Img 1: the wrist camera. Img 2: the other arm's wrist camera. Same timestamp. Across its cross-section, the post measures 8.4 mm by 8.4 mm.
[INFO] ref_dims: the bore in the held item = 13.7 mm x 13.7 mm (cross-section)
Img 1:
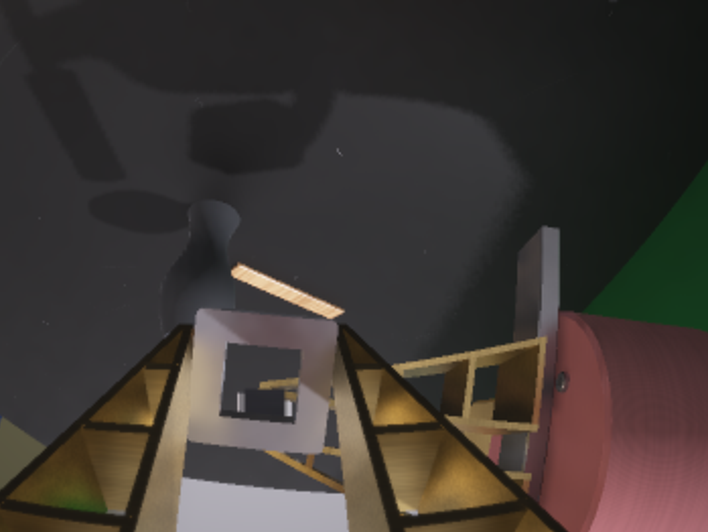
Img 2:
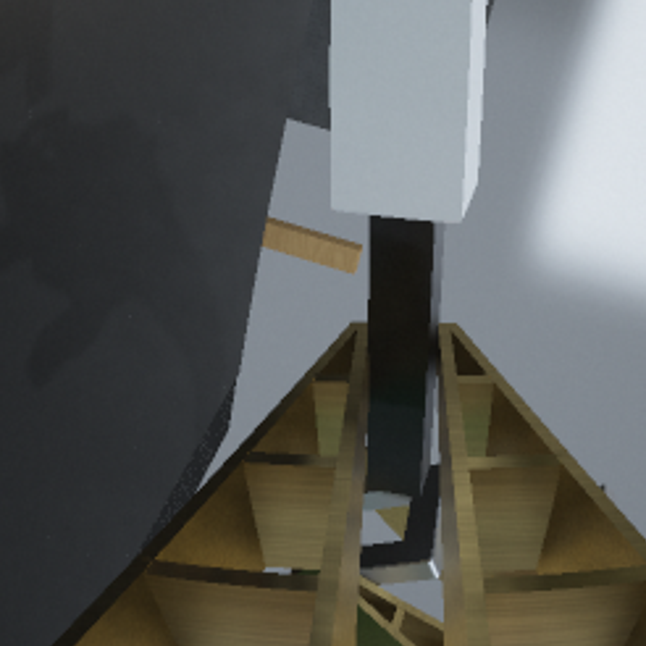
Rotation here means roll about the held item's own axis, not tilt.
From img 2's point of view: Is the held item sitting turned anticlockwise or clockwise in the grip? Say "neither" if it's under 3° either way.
Anticlockwise

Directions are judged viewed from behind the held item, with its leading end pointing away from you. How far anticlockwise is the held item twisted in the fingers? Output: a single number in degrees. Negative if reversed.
-5.6

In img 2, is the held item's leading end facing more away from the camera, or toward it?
Toward
